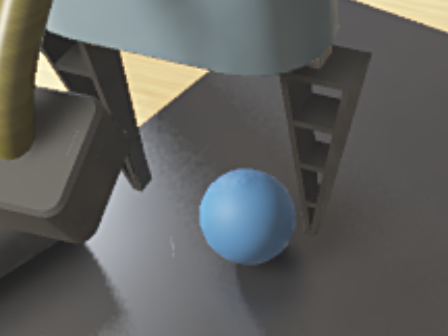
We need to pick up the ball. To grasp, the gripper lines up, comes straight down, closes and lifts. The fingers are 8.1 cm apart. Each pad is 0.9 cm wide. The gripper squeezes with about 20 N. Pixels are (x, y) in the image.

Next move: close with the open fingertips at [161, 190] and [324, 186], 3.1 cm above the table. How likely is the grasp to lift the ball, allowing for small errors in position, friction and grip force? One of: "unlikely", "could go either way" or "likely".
could go either way
